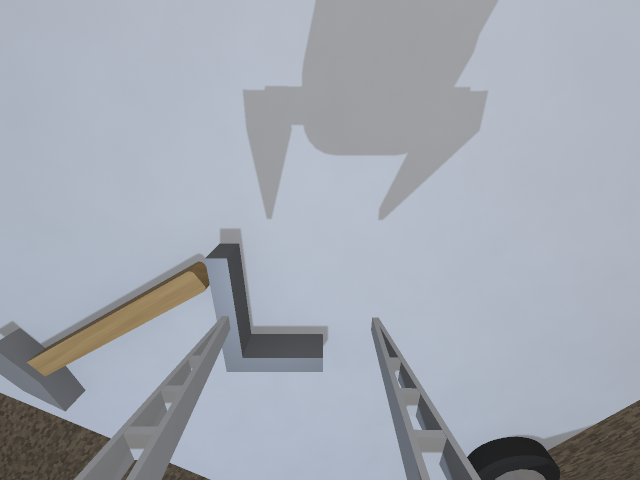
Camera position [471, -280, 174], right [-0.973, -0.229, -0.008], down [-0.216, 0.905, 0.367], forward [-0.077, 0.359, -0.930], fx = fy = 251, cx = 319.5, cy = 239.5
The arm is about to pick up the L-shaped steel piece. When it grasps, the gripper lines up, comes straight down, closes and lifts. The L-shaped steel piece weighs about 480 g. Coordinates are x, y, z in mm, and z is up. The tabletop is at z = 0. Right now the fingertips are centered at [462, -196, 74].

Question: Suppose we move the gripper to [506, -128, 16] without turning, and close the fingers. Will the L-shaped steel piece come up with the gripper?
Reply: Yes
